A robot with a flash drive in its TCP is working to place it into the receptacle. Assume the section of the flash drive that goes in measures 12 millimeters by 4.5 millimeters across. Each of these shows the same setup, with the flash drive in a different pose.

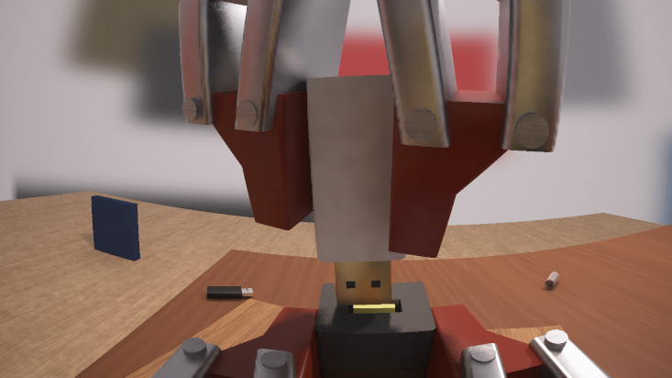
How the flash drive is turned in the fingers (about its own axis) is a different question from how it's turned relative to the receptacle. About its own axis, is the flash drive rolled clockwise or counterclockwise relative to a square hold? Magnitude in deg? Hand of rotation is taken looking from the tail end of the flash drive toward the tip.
20° counterclockwise
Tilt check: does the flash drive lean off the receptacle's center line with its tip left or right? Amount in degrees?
3° right
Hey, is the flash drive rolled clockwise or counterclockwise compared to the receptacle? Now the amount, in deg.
1° clockwise
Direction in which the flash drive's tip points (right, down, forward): [0.04, 1.00, 0.04]
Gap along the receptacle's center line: 2 mm

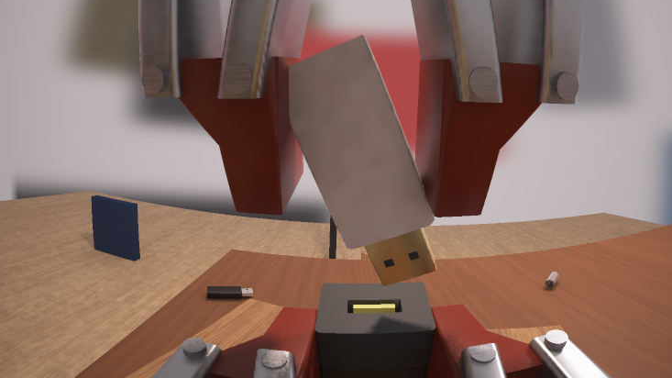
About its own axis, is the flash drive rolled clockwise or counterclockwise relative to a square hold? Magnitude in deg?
6° clockwise
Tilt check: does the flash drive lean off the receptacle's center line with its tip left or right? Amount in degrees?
22° right
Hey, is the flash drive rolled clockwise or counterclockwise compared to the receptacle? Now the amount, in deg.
5° clockwise
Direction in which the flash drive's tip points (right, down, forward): [0.37, 0.92, 0.12]
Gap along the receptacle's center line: 9 mm

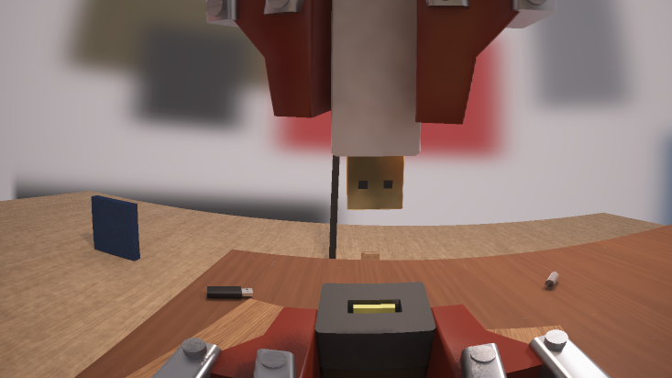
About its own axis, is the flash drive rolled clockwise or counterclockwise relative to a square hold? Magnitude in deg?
16° counterclockwise
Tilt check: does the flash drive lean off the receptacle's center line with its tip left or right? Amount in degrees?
0°
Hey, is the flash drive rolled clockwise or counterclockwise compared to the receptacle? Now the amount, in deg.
2° counterclockwise
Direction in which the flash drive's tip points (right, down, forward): [0.00, 1.00, 0.06]
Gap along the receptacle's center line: 22 mm

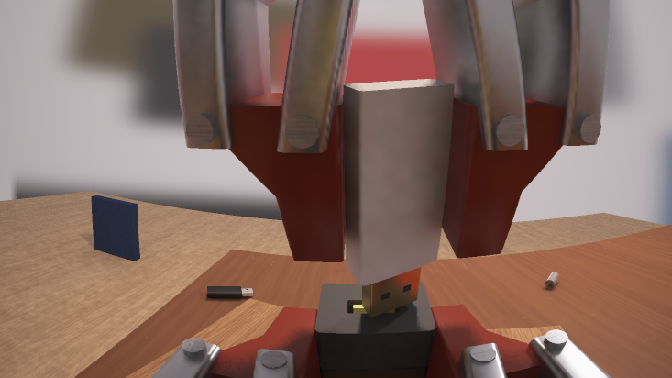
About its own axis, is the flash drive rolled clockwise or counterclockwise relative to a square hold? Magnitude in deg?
25° counterclockwise
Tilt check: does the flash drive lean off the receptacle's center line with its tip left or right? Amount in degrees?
0°
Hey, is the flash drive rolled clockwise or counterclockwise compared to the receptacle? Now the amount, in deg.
25° counterclockwise
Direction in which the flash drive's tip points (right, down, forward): [0.00, 0.97, 0.24]
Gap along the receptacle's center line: 1 mm

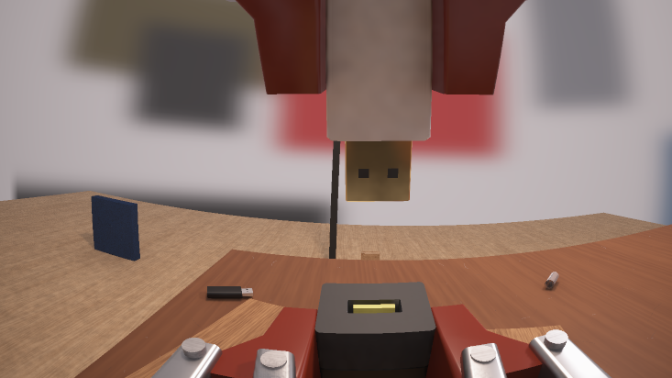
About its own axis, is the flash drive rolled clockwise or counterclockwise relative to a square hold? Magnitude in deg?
0°
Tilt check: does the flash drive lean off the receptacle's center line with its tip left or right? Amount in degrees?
0°
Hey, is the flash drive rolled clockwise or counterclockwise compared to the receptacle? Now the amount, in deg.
0°
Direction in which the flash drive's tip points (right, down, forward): [0.00, 0.99, 0.15]
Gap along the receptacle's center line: 28 mm

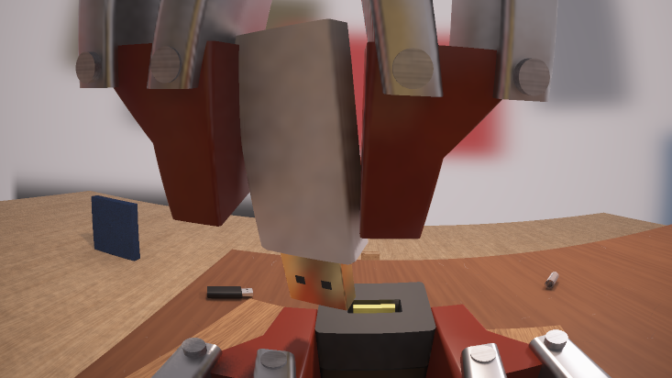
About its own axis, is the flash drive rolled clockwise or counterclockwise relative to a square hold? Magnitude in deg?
20° clockwise
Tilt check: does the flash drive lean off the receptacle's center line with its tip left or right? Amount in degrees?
5° right
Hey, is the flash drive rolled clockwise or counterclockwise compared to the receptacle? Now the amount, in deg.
20° clockwise
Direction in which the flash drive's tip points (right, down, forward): [0.09, 0.98, 0.15]
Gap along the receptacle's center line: 10 mm

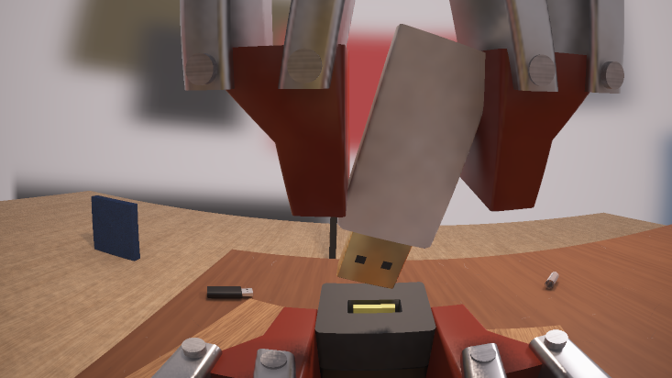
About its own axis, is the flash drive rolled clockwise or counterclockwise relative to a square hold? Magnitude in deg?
0°
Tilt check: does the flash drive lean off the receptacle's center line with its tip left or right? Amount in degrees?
17° left
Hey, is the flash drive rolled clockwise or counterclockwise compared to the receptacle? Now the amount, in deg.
0°
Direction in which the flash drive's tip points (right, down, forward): [-0.29, 0.94, 0.16]
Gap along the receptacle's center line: 10 mm

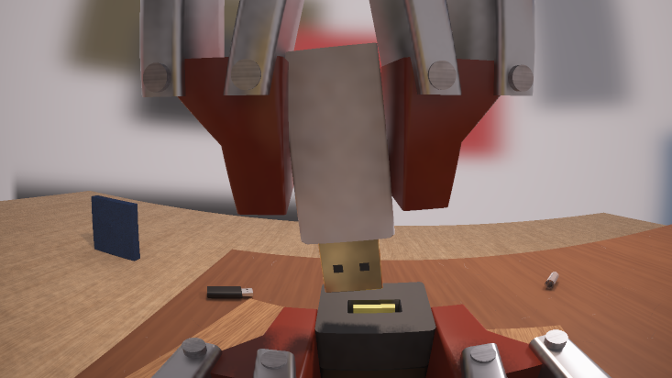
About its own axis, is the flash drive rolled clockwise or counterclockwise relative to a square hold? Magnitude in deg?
7° clockwise
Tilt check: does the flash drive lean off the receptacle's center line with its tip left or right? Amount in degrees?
6° right
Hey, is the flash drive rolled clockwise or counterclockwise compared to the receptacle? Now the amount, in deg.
0°
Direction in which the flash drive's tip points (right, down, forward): [0.09, 1.00, 0.00]
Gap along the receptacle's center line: 8 mm
